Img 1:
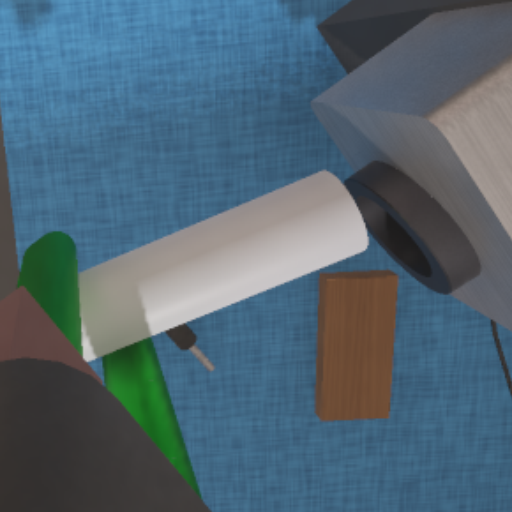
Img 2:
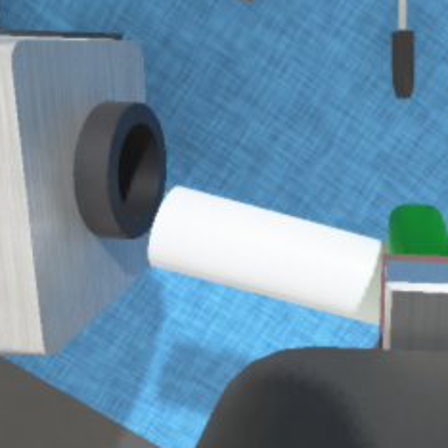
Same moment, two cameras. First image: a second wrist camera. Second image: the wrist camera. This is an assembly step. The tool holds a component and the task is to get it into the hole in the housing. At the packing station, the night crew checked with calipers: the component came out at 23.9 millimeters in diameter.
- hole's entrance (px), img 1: [392, 236]
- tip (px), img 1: [341, 210]
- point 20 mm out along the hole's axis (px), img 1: [330, 277]
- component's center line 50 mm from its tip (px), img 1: [170, 280]
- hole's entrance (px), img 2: [140, 170]
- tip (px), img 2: [167, 225]
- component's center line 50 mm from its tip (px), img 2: [332, 270]
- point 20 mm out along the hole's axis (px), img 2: [209, 173]
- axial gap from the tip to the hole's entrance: 7.6 mm
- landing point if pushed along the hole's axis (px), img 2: [141, 224]
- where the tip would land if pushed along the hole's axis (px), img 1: [366, 193]
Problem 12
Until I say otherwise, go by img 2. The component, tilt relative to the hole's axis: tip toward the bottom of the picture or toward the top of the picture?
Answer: up
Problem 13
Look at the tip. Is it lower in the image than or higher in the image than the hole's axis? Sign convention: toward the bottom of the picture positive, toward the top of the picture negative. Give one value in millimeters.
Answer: 15.6
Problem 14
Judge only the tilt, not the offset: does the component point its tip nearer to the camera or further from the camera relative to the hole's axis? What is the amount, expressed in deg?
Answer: nearer, 4°
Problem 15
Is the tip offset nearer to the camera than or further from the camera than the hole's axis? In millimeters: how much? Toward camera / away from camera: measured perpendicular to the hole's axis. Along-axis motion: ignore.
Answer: further, 2.6 mm
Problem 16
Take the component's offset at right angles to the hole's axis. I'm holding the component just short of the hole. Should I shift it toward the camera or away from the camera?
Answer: I should shift it toward the camera.
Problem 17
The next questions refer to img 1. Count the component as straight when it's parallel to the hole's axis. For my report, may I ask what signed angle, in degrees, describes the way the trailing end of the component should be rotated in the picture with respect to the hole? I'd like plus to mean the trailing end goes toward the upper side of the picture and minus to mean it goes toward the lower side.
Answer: -12°
